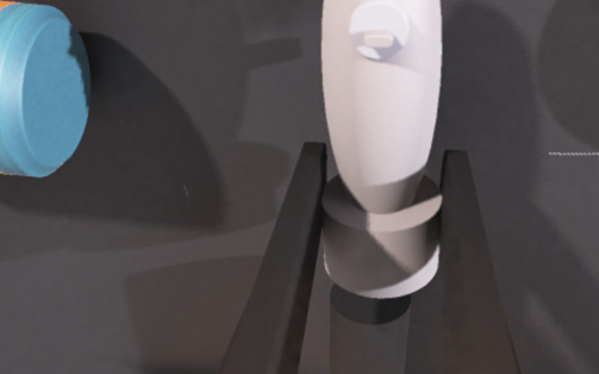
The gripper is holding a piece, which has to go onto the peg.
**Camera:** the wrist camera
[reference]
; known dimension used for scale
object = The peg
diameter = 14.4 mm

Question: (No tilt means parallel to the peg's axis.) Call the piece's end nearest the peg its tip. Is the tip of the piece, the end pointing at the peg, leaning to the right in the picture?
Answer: Yes
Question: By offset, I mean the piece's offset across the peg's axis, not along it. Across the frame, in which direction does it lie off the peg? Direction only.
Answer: right
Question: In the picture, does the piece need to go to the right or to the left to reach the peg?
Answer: It needs to go to the left.
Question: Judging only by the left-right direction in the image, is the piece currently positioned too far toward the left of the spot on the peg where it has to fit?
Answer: No
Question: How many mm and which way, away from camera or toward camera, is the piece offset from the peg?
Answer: 2.9 mm toward the camera.
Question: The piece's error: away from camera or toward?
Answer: Toward the camera.
